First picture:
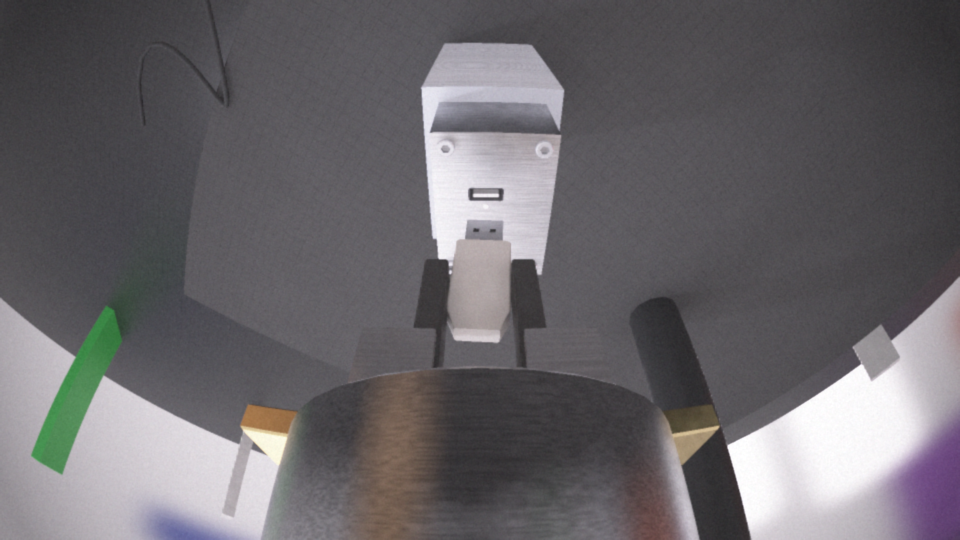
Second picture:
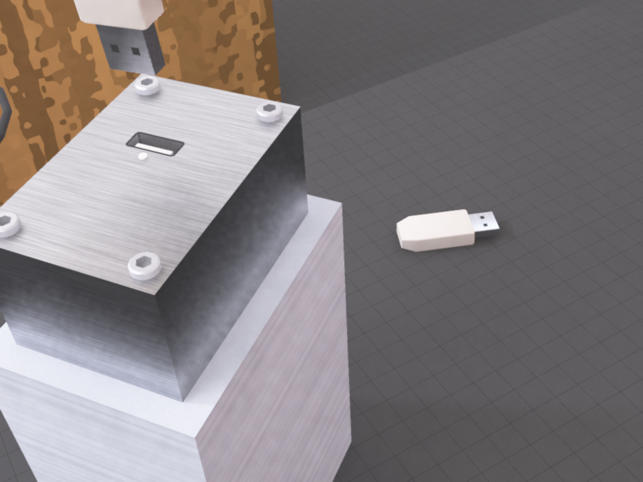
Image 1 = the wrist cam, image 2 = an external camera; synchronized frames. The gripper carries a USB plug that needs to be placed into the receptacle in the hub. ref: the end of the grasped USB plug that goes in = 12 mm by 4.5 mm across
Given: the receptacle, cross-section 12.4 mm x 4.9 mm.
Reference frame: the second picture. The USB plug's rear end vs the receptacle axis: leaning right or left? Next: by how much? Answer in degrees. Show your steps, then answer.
Leading end at (137, 67)
10 mm back along its center line: (125, 26)
If it were straight, that would be at (128, 25)
The difference has a component of 3.1 px left
At about 4.84 px/mm, that's 3.1 / 4.84 = 0.6 mm
Its rear end leans asin(0.6 / 10) = 3° that way, so its leading end points right
Answer: 3 degrees left

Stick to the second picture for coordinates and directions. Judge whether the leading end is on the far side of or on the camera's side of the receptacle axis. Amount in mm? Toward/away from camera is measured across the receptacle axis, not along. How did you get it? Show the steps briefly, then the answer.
The second picture: leading end at (137, 67), receptacle at (155, 144)
The first picture: leading end at (485, 224), receptacle at (485, 194)
Let g be the gap along the axis, d the offset away from the second picture's camera, and s the offset to the right in the second picture
s ≈ 0.0 mm
In the second picture it looks 16.9 mm out along the axis: 0.82 g + 0.57 d = 16.9
In the first picture it looks 10.2 mm out along the axis: 0.53 g - 0.68 d - 0.51 s = 10.2
Solving: g = 20.1 mm, d = 0.7 mm
Answer: 0.7 mm to the far side

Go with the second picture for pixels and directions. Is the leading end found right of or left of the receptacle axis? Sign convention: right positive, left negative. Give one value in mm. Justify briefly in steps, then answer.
Leading end at (137, 67), receptacle at (155, 144)
Gap along the axis ≈ 20.2 mm
Pushed straight in, it lands at (154, 142)
Its miss has a component of 0.1 px left
Scale that way ≈ 4.34 px/mm
Offset = 0.1 / 4.34 = 0.0 mm
Answer: 0.0
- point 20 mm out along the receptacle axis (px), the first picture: (486, 225)
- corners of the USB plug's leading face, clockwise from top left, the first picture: (467, 218), (503, 220), (502, 230), (467, 229)
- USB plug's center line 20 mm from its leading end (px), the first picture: (482, 266)
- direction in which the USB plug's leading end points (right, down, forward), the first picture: [0.06, -0.71, 0.71]
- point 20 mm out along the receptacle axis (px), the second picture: (138, 69)
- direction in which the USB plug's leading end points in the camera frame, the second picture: [0.11, 0.72, 0.68]
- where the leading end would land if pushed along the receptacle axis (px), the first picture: (484, 193)
